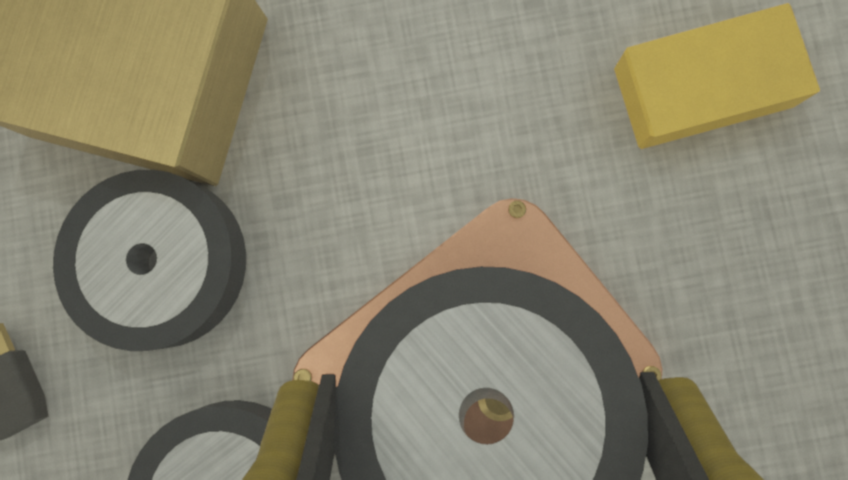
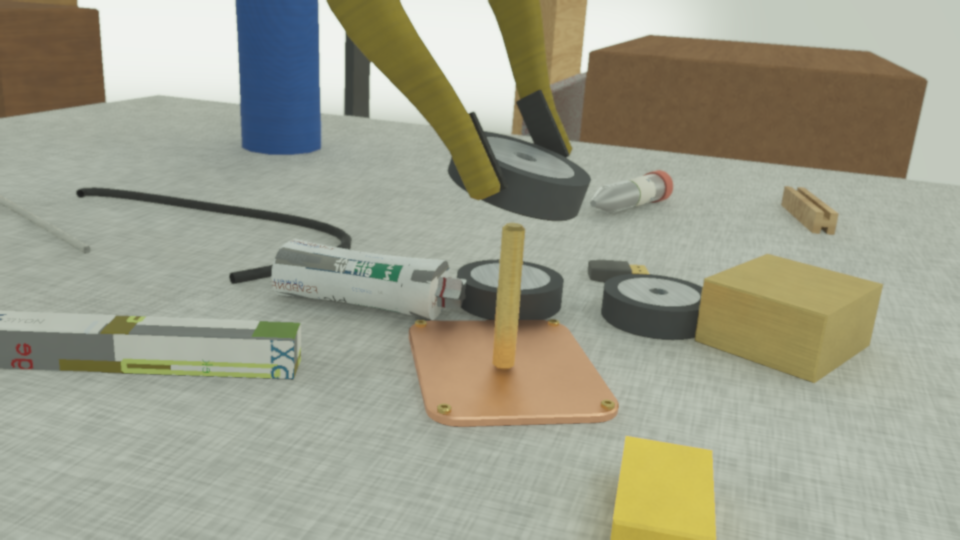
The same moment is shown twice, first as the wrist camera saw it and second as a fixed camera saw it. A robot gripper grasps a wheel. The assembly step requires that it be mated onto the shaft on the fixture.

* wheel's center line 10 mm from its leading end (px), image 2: [521, 165]
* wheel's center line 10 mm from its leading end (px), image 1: [486, 417]
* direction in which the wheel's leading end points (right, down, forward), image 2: [-0.30, 0.88, 0.37]
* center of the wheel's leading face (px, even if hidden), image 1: [488, 423]
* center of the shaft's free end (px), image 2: [514, 224]
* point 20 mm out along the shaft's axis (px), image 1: [506, 416]

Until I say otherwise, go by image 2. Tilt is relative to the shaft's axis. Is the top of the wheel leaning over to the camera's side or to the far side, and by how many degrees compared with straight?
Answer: To the camera's side, 3 degrees.

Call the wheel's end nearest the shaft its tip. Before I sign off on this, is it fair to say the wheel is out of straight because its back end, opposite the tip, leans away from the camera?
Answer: No

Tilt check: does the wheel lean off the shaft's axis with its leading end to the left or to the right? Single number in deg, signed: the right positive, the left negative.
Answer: -14

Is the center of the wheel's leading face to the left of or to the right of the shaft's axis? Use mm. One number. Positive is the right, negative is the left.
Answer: -1.4

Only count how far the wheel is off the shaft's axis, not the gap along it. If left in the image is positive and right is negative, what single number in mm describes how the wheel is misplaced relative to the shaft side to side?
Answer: +1.4 mm
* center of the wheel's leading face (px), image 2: [512, 192]
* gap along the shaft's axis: 10.9 mm

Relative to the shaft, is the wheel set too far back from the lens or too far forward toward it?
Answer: Too far back from the lens, 3.4 mm.
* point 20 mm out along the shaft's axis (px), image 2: [518, 169]
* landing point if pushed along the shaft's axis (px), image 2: [510, 221]
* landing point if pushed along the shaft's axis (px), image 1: [486, 414]
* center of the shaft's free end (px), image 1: [500, 399]
